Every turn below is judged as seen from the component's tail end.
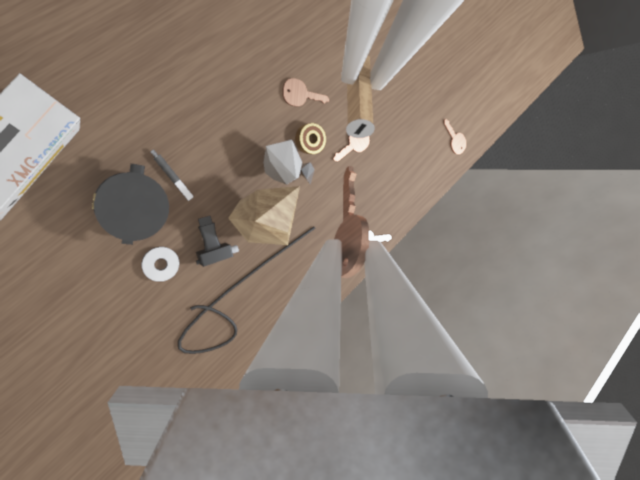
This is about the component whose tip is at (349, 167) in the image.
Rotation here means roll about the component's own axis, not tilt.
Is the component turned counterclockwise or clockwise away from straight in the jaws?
clockwise
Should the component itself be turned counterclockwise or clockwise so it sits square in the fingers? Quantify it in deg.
counterclockwise, 28.4°
